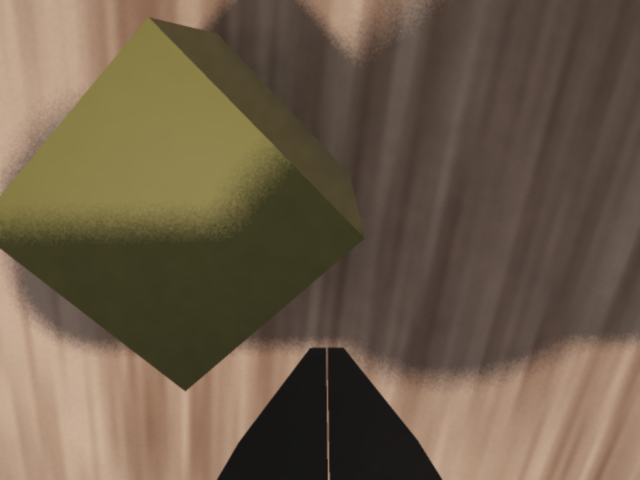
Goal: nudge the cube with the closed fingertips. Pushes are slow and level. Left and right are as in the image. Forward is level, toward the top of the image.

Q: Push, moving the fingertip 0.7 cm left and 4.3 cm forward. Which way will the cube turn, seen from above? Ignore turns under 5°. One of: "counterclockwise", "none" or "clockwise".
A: counterclockwise

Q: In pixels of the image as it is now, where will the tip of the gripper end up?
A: (279, 120)

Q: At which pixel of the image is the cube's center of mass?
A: (202, 195)
